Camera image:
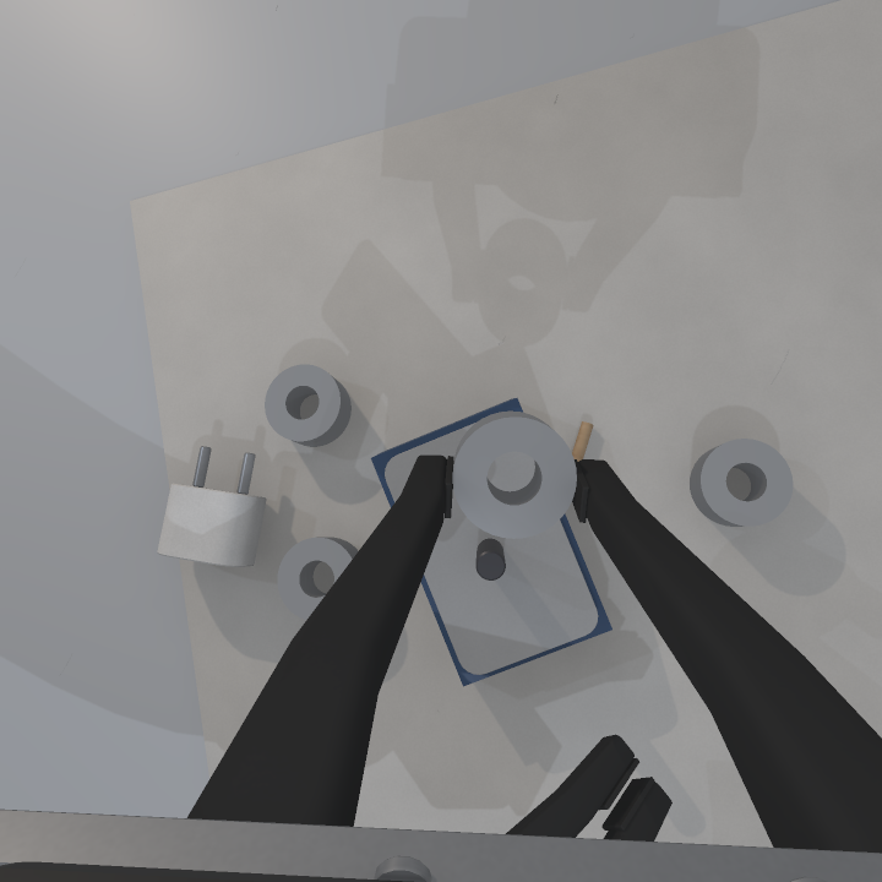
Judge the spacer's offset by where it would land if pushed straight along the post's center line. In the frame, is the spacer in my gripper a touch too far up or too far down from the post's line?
up
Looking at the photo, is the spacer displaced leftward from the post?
No
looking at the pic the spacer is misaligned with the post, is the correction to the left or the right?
to the left
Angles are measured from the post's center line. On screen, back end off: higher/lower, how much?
Lower, 7°
